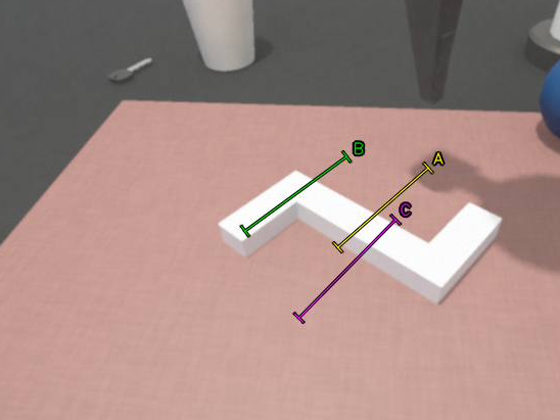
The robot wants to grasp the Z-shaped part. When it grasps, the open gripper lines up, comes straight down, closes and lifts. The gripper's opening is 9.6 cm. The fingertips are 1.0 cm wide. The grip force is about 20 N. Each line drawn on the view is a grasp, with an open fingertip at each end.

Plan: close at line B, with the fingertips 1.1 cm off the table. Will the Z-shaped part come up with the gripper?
No
